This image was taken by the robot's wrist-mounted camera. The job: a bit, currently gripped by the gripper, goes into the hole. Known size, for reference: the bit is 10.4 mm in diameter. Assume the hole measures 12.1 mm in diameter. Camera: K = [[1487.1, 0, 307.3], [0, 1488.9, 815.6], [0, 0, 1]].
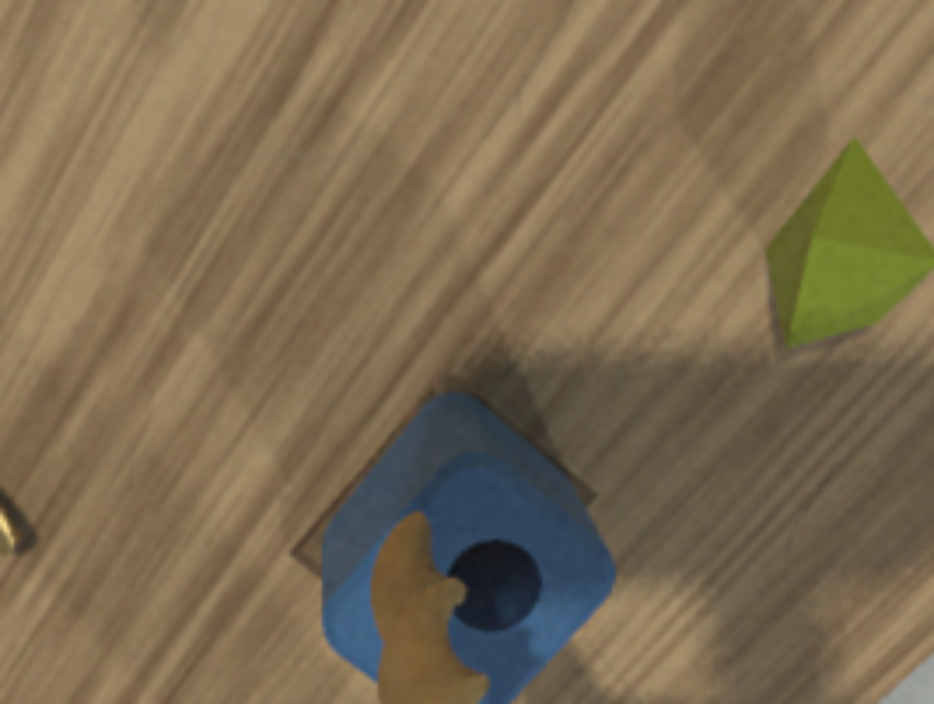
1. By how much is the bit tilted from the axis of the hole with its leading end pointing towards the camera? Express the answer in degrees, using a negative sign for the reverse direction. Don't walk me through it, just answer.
0

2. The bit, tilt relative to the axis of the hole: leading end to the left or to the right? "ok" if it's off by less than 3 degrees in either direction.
ok

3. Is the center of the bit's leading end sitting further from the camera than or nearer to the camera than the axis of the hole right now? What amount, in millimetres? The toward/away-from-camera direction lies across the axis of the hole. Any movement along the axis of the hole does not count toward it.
10.4 mm nearer
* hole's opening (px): [493, 586]
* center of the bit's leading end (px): [411, 554]
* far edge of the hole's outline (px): [503, 630]
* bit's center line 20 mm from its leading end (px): [421, 612]
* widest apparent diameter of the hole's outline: 97 px
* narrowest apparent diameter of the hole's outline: 90 px
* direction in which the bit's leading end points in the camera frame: [0.01, -0.46, 0.89]
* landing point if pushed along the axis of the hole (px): [407, 526]
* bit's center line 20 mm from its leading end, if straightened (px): [421, 612]
